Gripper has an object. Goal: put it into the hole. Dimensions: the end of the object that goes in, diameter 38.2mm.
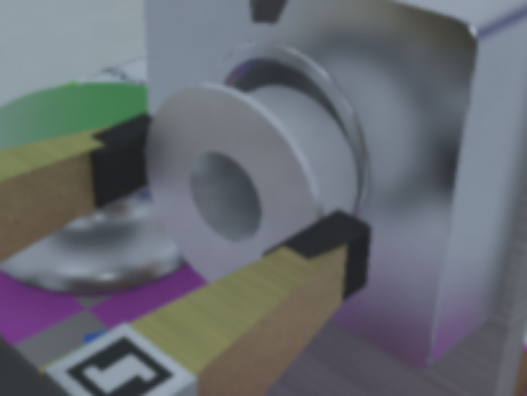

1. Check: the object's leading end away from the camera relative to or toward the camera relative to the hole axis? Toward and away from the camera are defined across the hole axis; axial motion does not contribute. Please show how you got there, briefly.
Leading end at (289, 163), hole at (280, 142)
Gap along the axis ≈ 2.1 mm
Pushed straight in, it lands at (294, 159)
Its miss has a component of 4.9 px toward the camera
Scale that way ≈ 2.82 px/mm
Offset = 4.9 / 2.82 = 1.7 mm
So: Toward

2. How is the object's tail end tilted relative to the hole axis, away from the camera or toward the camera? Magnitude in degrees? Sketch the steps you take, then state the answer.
If it were straight, the object would be seen about 49° from end-on
It's seen about 46° from end-on
Its tail end leans 49 - 46 = 3° toward the camera, so its leading end points away from the camera
So: Toward, 3 deg
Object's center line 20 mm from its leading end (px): (231, 193)
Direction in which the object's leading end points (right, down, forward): [0.76, -0.33, 0.56]
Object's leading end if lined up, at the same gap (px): (274, 145)
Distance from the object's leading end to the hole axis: 5.5 mm
